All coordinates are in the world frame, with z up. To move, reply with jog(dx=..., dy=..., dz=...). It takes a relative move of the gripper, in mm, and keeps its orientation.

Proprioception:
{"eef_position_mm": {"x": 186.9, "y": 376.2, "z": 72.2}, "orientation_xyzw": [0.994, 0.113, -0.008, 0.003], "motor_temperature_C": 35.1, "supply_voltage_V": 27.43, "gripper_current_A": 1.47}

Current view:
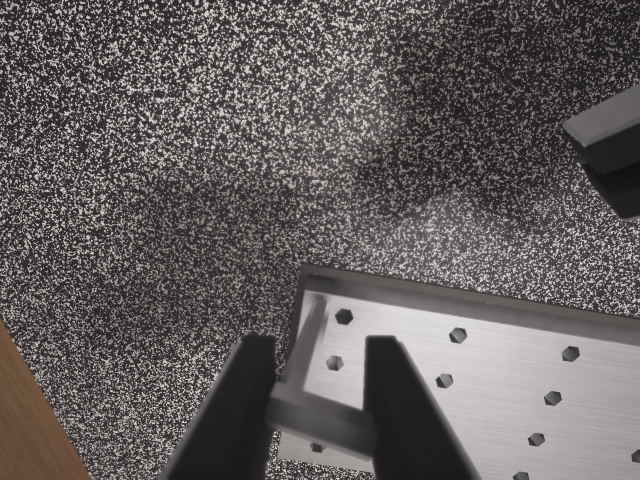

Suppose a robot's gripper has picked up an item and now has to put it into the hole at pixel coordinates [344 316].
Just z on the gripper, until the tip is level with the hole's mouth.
jog(dx=0.0, dy=0.0, dz=-3.0)

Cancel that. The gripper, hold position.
jog(dx=0.0, dy=0.0, dz=0.0)

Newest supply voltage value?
27.43 V
